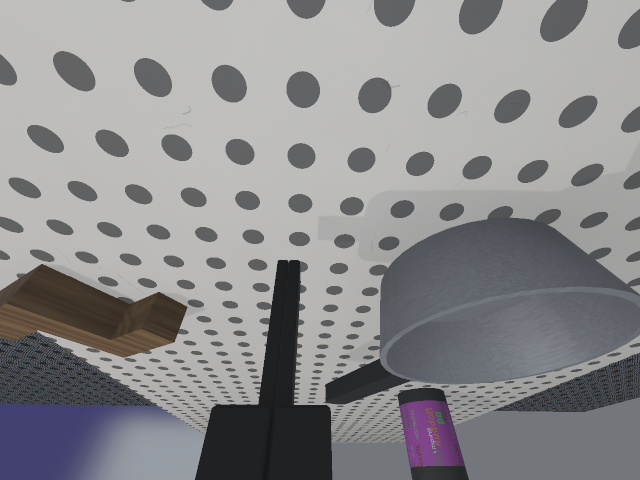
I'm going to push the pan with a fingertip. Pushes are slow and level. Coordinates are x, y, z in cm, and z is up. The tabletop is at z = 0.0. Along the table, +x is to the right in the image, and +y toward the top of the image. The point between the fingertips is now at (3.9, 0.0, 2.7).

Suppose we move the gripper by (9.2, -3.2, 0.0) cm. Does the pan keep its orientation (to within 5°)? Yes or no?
No

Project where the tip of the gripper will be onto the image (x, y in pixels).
(466, 305)

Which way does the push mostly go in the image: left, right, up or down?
right
